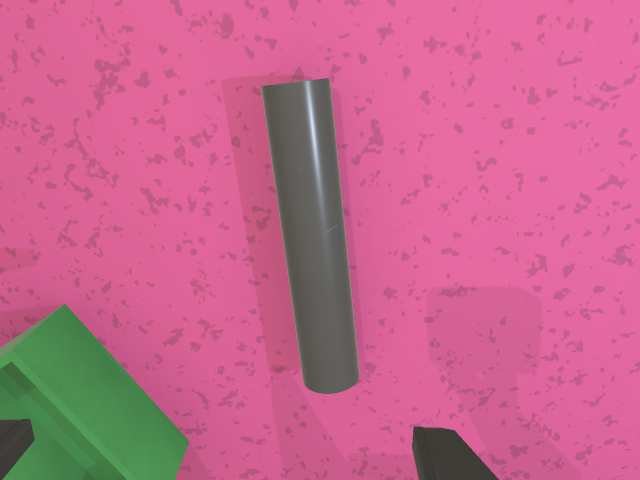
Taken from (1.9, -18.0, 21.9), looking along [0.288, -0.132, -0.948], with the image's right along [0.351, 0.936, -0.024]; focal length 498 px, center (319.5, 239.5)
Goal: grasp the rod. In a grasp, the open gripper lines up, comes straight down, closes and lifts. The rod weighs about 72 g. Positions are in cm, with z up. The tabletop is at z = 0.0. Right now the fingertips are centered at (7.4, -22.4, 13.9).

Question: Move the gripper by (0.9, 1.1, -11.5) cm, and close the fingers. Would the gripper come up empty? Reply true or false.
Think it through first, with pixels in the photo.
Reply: Open fingertips: (222, 252) and (401, 254)
Their height above the table: 2.4 cm
Way in: clear.
The fingers overlap it by 0.4 cm from their tips.
They meet a corner or a slope.
That's too steep for friction to hold.
Answer: true

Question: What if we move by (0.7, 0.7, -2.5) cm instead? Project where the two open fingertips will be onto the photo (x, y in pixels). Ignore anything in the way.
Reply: (131, 373) and (433, 378)

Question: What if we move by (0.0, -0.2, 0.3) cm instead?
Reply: (15, 441) and (402, 448)
